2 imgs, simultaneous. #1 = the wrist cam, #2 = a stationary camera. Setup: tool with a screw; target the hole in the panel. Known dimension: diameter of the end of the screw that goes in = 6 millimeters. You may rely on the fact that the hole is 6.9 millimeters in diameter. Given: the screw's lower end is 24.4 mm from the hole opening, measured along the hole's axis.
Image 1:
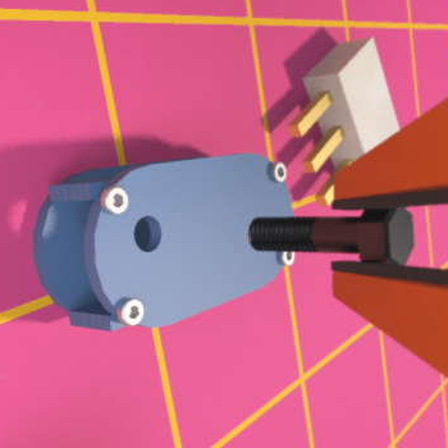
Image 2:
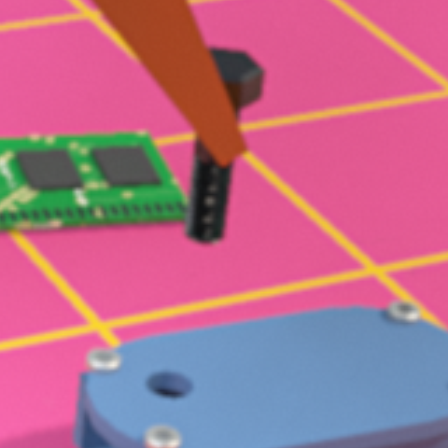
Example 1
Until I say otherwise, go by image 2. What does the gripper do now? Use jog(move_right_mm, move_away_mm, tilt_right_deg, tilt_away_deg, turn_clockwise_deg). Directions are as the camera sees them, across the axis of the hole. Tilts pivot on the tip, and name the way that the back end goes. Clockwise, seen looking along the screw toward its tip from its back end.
jog(-2.2, -1.0, 0, 0, 0)
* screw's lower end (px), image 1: [258, 234]
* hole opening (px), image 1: [148, 234]
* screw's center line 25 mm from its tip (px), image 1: [391, 235]
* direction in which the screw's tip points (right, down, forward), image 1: [-0.82, -0.02, 0.57]
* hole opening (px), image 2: [169, 384]
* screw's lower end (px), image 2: [203, 235]
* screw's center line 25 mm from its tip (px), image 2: [224, 72]
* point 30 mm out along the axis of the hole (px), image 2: [191, 201]
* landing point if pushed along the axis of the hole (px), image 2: [185, 383]
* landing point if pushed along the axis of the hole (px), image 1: [157, 232]
